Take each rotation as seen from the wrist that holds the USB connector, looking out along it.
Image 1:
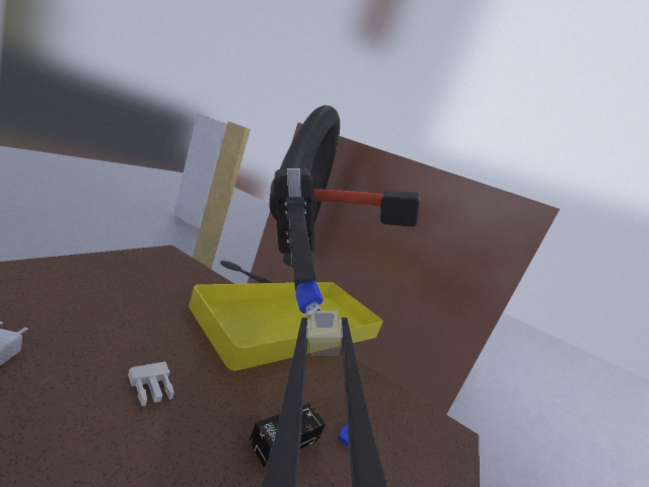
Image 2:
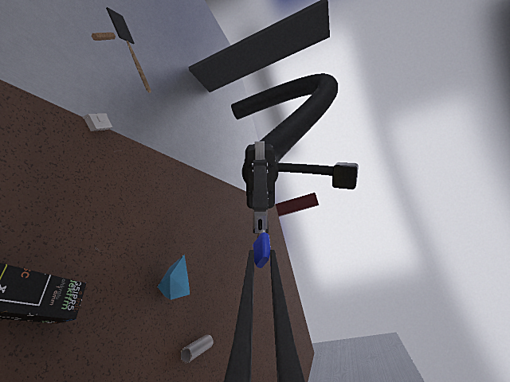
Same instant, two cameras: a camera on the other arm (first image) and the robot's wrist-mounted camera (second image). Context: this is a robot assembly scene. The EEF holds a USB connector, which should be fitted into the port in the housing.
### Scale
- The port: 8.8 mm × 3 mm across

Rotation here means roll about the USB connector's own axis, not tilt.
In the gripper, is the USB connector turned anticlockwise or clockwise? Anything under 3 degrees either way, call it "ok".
Clockwise
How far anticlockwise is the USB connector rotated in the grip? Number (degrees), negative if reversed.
-32
